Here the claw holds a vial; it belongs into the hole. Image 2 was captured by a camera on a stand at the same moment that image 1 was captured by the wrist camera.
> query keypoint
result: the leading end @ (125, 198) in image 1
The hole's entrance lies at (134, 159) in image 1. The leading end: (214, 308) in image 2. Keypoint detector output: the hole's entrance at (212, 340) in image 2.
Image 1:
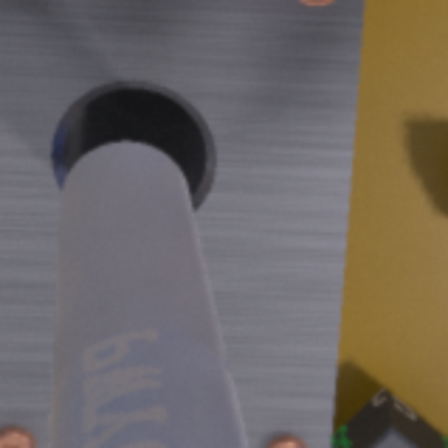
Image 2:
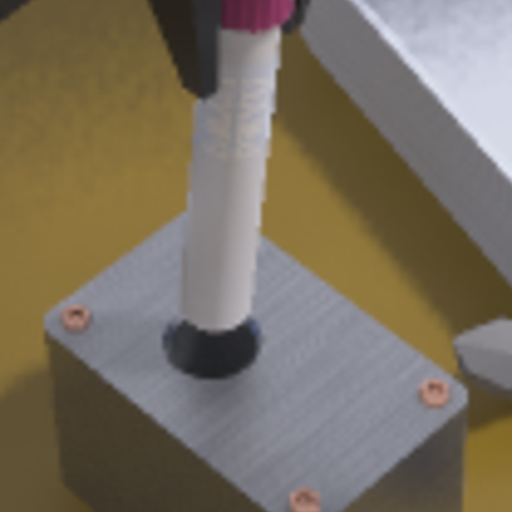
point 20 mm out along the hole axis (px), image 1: (113, 226)
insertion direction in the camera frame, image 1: [-0.03, -0.35, 0.94]
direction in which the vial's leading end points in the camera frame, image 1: [-0.17, -0.35, 0.92]
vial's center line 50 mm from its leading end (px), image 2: (234, 105)
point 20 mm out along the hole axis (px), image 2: (209, 271)
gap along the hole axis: 10 mm
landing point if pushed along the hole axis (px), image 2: (216, 342)
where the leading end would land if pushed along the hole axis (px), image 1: (135, 166)

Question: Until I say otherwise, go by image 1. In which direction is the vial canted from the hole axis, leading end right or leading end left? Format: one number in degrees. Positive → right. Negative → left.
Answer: -8

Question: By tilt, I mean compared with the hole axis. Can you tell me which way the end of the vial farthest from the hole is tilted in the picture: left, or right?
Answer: Right

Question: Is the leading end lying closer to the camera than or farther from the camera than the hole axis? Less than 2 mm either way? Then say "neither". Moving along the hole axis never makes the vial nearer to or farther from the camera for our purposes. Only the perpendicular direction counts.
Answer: neither

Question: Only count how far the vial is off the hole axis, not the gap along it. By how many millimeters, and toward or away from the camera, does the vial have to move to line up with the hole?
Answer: 1 mm toward the camera.

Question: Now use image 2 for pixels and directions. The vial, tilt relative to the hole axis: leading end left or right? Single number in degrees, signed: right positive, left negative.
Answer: -6

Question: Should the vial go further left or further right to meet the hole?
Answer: left

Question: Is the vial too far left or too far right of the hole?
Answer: right
